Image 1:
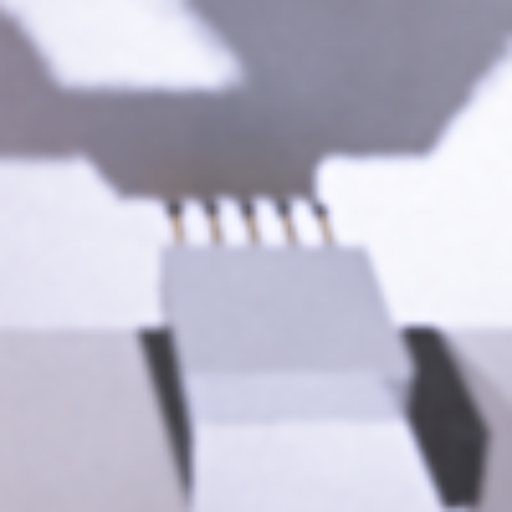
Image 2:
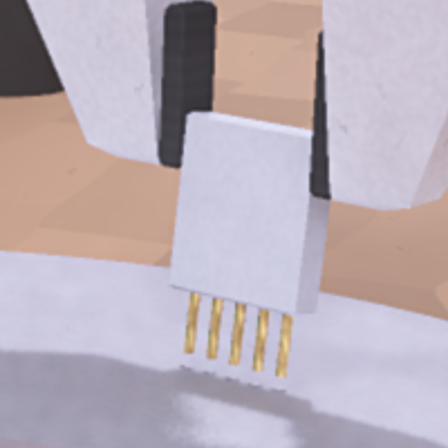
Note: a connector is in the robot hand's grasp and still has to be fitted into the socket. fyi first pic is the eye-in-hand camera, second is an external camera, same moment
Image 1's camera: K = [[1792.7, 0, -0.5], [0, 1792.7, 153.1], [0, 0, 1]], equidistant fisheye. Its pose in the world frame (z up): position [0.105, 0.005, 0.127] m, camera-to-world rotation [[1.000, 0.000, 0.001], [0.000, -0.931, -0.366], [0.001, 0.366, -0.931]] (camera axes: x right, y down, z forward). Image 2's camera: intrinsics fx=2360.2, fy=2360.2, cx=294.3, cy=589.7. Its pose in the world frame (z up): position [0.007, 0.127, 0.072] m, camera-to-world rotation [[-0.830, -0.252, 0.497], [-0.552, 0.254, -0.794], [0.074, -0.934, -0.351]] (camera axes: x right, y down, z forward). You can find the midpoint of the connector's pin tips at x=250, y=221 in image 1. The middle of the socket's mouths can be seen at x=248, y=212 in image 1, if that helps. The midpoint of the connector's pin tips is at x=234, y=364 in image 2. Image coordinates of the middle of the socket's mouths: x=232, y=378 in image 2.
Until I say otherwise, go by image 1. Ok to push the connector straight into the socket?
Yes. It's lined up and straight, so push it straight in.
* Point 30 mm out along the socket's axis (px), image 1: x=313, y=475
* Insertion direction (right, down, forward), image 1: [0.00, -0.45, 0.89]
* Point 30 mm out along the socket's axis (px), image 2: x=273, y=40
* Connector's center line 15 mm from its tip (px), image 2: x=253, y=198
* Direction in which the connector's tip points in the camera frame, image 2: [-0.12, 0.95, 0.27]
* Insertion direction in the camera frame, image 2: [-0.13, 0.95, 0.27]
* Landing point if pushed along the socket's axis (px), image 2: x=232, y=378
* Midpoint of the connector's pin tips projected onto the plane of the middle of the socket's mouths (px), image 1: x=248, y=212
